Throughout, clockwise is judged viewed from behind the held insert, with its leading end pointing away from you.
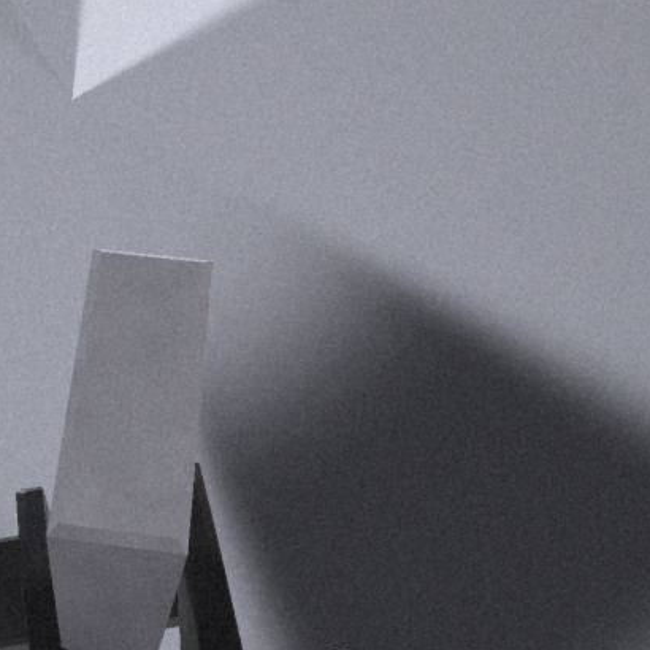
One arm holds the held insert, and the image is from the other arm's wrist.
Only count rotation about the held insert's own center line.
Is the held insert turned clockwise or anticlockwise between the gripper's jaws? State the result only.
Anticlockwise
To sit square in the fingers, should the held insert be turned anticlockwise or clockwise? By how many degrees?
15 deg clockwise
